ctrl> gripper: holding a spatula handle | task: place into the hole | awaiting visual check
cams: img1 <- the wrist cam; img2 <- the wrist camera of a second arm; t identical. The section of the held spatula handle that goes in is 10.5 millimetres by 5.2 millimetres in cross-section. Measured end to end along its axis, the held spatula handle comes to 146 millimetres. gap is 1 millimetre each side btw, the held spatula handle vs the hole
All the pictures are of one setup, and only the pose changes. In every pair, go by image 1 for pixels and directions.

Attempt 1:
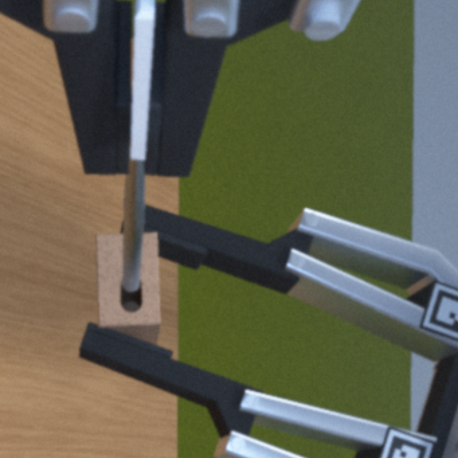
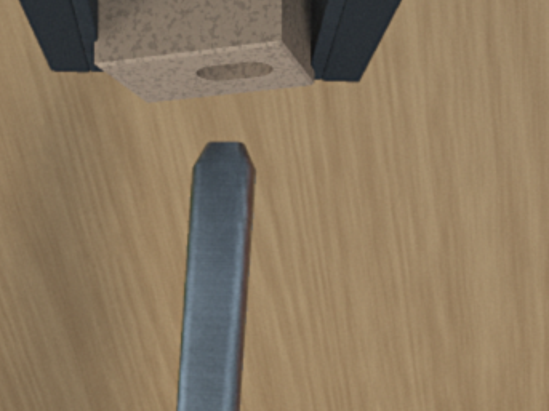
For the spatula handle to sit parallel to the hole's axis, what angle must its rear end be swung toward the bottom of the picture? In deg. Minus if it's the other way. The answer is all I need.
+4
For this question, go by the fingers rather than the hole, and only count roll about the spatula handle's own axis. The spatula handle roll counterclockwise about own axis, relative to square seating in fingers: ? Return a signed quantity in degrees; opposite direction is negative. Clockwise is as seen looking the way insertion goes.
0
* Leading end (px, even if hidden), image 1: (131, 279)
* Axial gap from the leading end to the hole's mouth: 11.1 mm

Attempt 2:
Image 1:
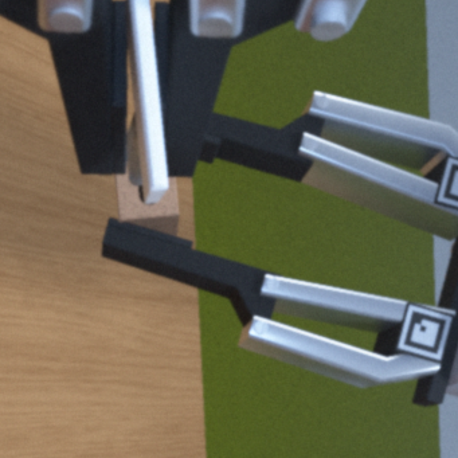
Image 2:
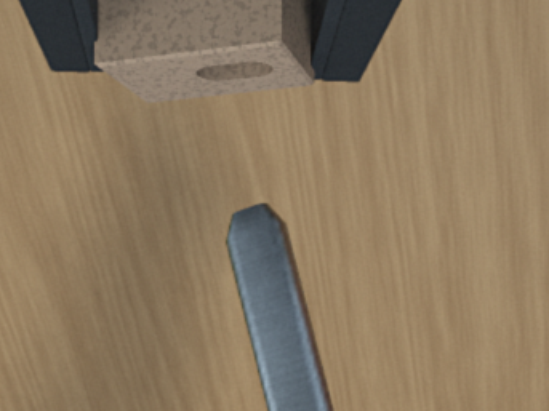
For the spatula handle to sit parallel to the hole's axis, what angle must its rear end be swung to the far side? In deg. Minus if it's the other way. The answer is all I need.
+15
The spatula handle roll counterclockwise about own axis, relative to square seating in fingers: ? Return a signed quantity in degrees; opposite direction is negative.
+8
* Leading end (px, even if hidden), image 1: (135, 168)
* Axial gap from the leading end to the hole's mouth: 20.9 mm

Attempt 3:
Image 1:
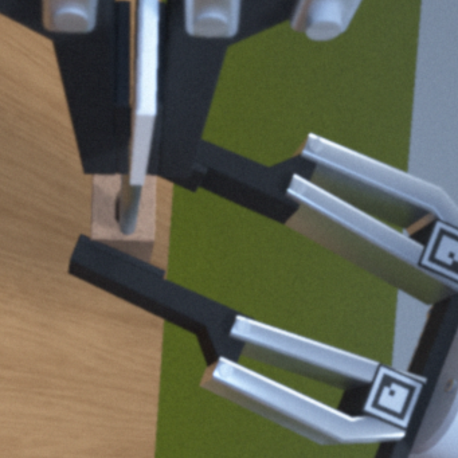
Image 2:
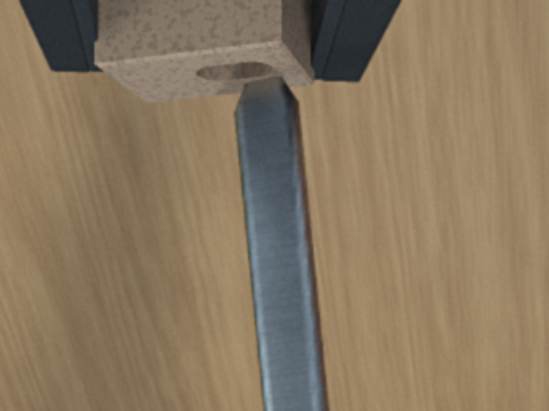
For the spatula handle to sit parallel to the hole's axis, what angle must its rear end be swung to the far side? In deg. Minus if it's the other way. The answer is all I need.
+6
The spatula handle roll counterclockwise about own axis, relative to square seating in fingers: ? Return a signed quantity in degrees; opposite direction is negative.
0
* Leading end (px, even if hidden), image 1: (127, 220)
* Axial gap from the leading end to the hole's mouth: 2.3 mm
